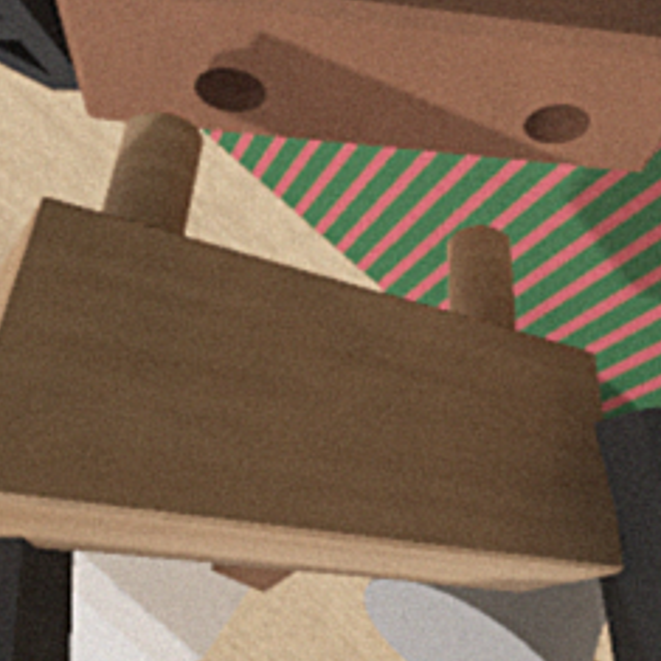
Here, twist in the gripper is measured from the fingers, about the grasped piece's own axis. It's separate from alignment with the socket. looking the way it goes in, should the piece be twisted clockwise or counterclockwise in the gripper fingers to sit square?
counterclockwise
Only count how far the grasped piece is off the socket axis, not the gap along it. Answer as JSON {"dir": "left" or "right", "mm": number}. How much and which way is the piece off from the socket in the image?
{"dir": "left", "mm": 6.4}
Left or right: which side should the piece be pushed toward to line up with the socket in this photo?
right
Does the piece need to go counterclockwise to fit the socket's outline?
Yes
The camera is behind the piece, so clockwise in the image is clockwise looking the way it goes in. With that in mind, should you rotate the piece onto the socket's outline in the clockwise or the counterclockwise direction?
Rotate it in the counterclockwise direction.
